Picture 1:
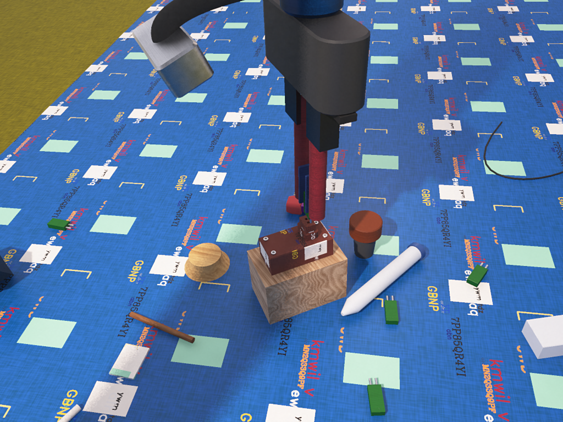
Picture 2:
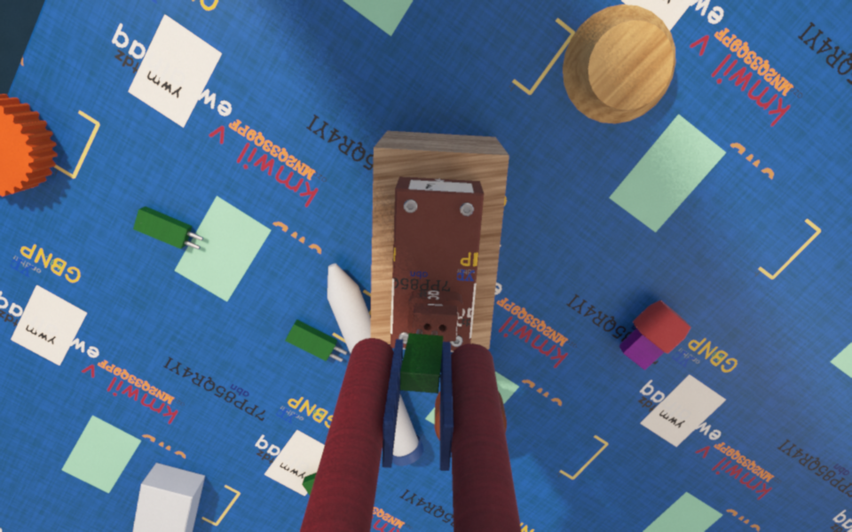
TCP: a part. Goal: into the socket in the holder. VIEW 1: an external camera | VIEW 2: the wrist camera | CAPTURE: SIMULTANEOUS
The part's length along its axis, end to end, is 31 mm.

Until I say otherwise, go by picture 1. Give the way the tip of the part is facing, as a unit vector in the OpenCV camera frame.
[0.04, 0.73, 0.68]
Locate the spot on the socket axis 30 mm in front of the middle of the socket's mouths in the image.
(306, 194)
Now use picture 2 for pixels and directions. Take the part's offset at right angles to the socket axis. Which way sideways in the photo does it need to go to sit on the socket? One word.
right
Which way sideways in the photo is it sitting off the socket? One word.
left
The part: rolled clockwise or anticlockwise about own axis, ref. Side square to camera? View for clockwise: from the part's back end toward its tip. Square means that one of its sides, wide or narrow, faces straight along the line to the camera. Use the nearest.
Anticlockwise
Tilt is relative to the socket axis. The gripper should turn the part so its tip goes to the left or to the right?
So the tip goes to the left.
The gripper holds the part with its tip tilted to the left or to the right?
The tip is tilted to the right.
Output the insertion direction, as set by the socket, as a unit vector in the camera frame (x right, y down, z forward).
[0.01, -0.35, 0.94]
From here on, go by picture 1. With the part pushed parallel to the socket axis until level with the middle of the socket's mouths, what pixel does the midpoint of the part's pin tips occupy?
(309, 221)
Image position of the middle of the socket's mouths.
(307, 220)
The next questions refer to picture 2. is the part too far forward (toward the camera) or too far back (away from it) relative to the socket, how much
too far back, 0.9 mm
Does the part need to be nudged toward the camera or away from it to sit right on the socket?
Toward it
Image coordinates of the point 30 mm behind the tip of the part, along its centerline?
(419, 380)
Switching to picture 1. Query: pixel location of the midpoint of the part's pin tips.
(309, 220)
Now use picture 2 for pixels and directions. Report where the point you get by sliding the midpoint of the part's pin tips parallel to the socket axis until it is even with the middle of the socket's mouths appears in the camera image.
(427, 330)
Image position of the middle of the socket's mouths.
(434, 327)
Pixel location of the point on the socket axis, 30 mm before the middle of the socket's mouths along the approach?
(433, 375)
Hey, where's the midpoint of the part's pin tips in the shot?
(427, 332)
